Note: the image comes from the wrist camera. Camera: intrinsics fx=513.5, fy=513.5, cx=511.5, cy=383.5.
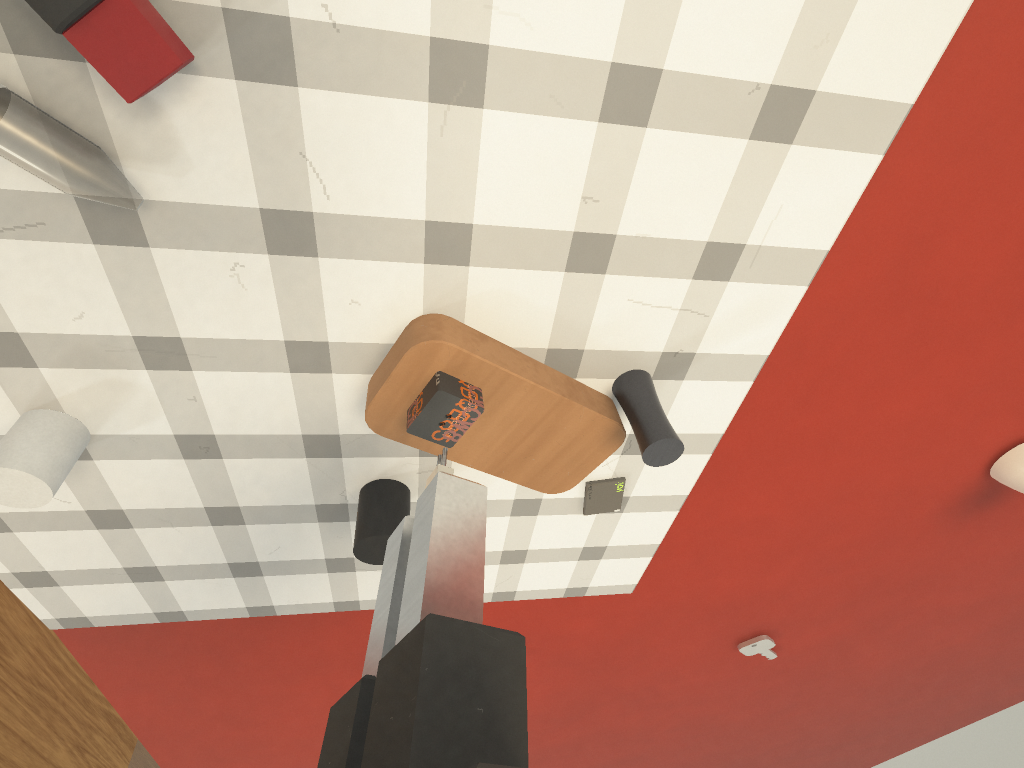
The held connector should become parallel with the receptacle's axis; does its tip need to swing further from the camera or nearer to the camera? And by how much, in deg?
further, 2 degrees

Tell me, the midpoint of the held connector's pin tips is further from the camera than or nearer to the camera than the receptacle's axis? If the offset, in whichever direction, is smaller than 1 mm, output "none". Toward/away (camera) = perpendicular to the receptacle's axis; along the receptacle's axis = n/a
further

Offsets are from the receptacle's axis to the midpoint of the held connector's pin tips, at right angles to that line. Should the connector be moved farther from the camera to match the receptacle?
No

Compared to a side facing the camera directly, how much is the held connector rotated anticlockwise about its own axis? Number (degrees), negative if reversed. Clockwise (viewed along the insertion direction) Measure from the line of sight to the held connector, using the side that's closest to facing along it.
-19

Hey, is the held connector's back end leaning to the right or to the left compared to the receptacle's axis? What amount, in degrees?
left, 7 degrees

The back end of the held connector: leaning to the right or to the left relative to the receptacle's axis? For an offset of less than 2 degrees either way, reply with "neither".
left

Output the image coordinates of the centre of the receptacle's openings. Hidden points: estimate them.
[445, 420]

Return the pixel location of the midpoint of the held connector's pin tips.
[442, 452]

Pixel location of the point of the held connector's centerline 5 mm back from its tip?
[441, 466]

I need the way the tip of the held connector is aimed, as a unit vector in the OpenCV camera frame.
[-0.01, -0.68, 0.73]

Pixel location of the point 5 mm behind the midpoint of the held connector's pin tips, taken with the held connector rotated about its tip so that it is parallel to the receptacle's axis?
[443, 466]

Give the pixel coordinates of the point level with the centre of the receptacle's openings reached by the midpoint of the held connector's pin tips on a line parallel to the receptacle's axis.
[441, 429]
